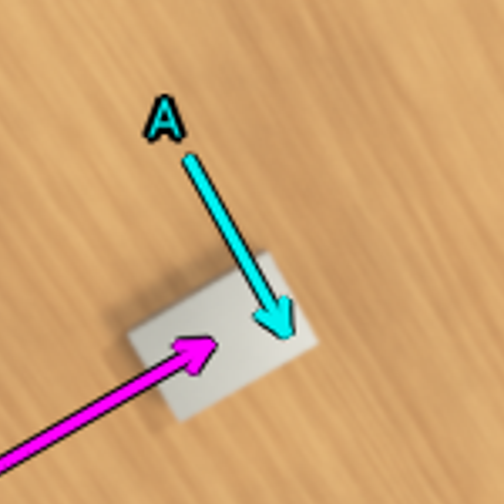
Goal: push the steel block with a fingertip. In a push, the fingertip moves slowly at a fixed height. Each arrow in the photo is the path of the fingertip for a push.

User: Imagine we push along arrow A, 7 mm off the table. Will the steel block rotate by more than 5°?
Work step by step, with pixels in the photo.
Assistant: The push goes from (189, 159) to (285, 332).
In the photo, it goes mostly down.
The center of mass is at (221, 334).
The push's line passes right of the center of mass.
Pushing down, right of the center of mass, turns it clockwise.
Answer: Yes
